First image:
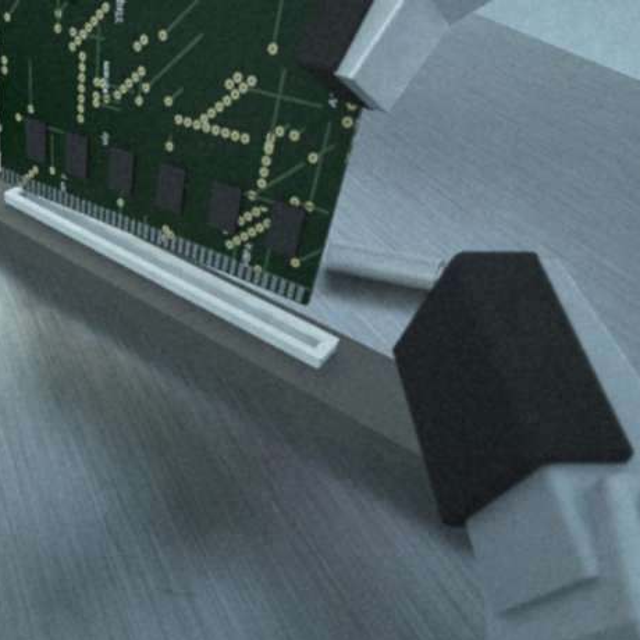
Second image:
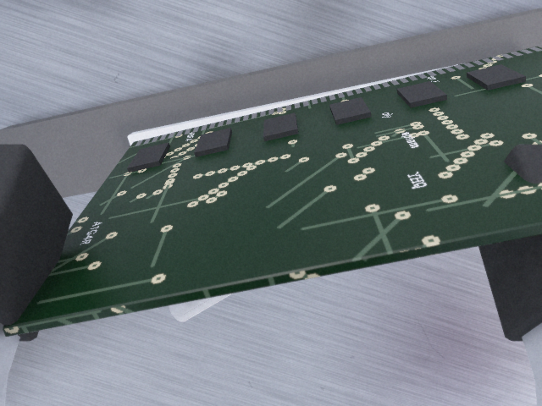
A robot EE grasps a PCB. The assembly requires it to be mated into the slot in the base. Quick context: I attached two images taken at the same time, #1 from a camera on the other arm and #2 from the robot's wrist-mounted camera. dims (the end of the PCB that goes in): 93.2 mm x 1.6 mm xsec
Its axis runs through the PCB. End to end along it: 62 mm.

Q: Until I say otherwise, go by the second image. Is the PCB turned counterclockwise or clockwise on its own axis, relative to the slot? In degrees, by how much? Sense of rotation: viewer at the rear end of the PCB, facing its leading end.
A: 1° counterclockwise
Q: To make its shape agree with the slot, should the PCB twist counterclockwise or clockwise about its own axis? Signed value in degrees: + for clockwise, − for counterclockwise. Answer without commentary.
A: +1
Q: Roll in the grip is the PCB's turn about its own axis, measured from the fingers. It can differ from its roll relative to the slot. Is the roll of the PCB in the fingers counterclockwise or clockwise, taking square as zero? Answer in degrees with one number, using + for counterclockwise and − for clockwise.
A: +14
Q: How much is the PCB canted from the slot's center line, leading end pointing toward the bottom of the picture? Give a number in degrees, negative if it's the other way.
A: -6
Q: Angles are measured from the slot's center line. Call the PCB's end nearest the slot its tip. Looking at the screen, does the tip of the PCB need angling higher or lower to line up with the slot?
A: Lower
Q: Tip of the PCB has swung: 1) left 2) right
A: 1
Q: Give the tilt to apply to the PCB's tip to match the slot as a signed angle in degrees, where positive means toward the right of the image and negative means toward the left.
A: +5°
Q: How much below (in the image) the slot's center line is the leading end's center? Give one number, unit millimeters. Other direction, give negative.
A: -5.0
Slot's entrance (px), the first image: x=150, y=256
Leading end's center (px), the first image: x=132, y=233
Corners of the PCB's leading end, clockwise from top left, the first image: x=5, y=182, x=10, y=181, x=299, y=299, x=295, y=302
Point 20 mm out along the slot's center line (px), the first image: x=156, y=186
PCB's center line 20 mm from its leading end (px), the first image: x=139, y=152
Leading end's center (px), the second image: x=325, y=99
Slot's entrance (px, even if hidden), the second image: x=317, y=114
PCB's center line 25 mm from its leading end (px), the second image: x=340, y=138
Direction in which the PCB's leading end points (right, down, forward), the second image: [0.00, -0.48, 0.88]
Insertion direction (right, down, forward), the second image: [0.09, -0.38, 0.92]
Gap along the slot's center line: 8.1 mm
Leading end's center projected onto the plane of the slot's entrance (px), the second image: x=324, y=93
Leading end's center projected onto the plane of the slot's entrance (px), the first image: x=130, y=260
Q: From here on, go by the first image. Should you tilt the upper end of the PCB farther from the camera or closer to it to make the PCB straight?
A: closer
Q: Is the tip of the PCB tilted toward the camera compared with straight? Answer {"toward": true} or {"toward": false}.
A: {"toward": true}
